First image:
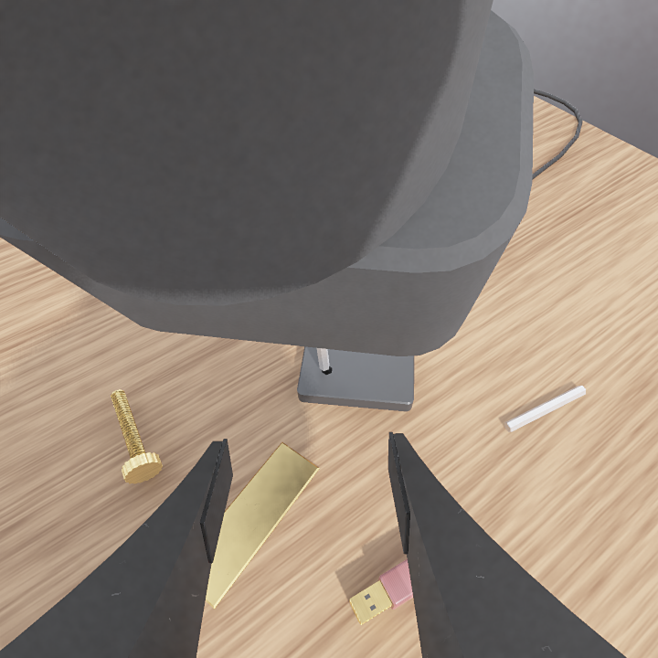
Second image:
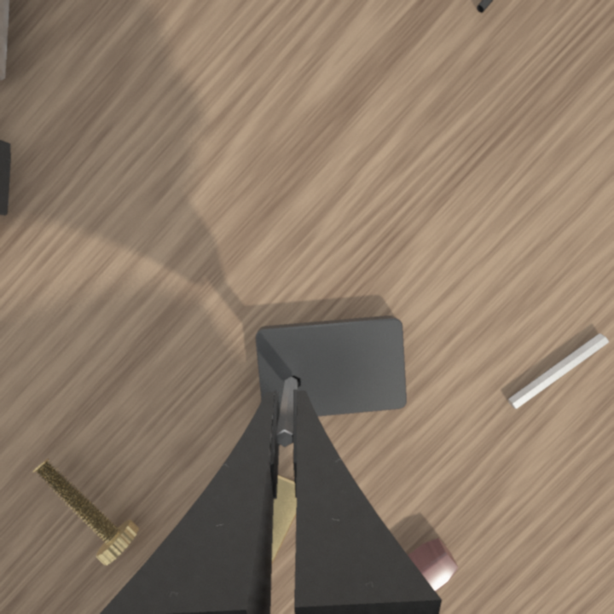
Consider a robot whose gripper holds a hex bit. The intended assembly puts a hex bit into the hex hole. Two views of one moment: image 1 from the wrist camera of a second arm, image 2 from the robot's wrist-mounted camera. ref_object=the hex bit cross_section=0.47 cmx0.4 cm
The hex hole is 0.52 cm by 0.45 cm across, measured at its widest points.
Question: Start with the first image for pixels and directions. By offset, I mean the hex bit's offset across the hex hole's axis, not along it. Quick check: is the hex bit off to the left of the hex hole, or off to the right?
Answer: It's off to the left.
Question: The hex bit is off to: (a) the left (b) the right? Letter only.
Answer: a
